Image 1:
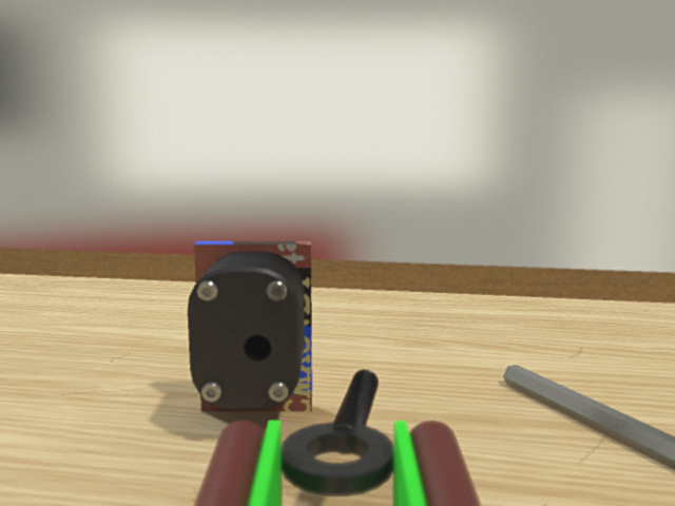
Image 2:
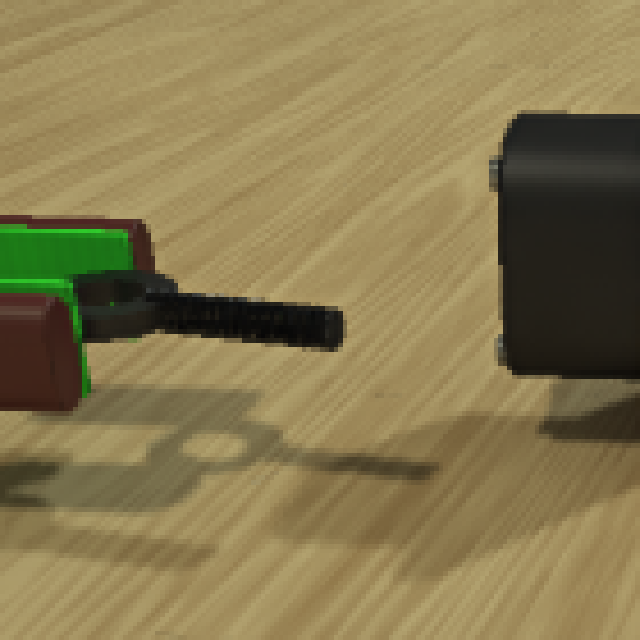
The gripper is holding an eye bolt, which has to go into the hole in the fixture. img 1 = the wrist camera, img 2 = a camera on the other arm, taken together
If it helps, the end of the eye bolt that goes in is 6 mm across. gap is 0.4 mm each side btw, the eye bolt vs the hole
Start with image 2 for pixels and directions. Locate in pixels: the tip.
(336,330)
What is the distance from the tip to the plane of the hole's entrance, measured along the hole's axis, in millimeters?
20
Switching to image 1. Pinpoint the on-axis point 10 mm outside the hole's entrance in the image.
(252,362)
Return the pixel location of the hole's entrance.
(257,348)
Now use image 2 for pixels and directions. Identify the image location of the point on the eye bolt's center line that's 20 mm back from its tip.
(200,315)
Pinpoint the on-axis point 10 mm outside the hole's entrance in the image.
(442,263)
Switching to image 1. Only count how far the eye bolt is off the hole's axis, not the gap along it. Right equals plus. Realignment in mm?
-26 mm
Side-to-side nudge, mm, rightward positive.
-26 mm
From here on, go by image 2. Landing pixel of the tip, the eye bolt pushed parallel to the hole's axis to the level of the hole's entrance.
(482,334)
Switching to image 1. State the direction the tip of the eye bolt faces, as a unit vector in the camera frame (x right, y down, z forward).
[0.18, -0.19, 0.96]
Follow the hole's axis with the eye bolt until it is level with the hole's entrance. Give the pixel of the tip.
(362,350)
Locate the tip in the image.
(365,381)
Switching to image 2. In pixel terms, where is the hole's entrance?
(510,265)
